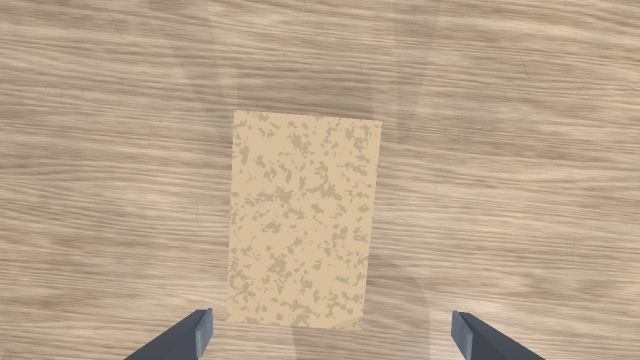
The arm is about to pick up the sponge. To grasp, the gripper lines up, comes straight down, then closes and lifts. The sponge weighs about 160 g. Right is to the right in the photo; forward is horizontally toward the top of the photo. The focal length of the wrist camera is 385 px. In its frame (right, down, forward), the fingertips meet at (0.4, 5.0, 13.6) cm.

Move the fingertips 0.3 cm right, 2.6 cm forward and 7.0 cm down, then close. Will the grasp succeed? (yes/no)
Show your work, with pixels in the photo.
Open fingertips: (253, 203) and (414, 204)
Their height above the table: 1.0 cm
Way in: a finger hits the sponge at (244, 221).
Answer: no

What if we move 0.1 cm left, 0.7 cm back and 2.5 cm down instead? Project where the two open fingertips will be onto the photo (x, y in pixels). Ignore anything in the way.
(227, 304) and (426, 306)
